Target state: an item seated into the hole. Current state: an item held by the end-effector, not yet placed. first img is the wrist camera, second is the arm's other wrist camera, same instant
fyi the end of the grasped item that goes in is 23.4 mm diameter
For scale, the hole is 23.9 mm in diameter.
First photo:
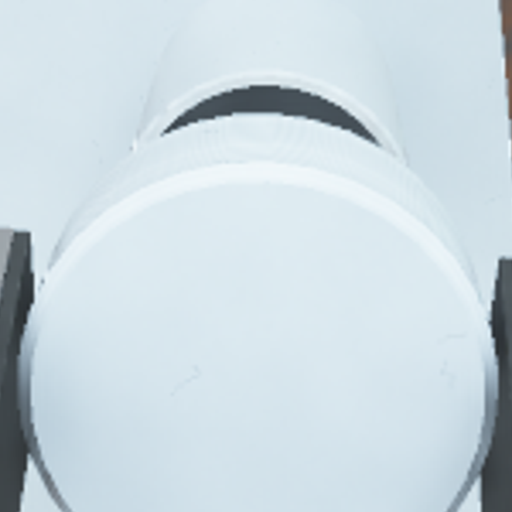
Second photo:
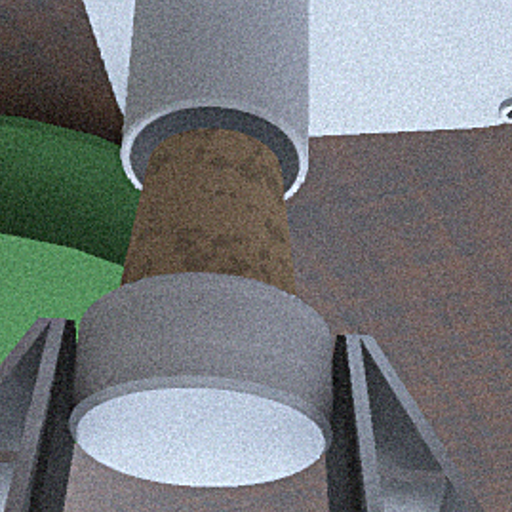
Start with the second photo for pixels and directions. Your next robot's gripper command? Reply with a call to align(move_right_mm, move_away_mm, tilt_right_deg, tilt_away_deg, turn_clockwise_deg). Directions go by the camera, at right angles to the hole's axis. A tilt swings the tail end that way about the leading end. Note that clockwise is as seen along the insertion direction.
align(0.0, 0.0, 0, 0, 0)
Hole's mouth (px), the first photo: (267, 219)
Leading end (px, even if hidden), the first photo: (267, 223)
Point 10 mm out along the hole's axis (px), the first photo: (266, 254)
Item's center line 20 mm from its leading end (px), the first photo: (263, 298)
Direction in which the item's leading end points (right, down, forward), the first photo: [-0.04, -0.39, 0.92]
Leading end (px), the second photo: (214, 172)
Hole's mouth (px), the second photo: (214, 164)
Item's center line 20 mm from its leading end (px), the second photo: (208, 295)
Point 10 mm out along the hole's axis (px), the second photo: (211, 224)
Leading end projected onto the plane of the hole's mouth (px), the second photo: (214, 164)
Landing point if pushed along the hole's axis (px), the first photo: (267, 219)
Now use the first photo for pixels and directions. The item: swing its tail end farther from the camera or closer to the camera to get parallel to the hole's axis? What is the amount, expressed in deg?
0°
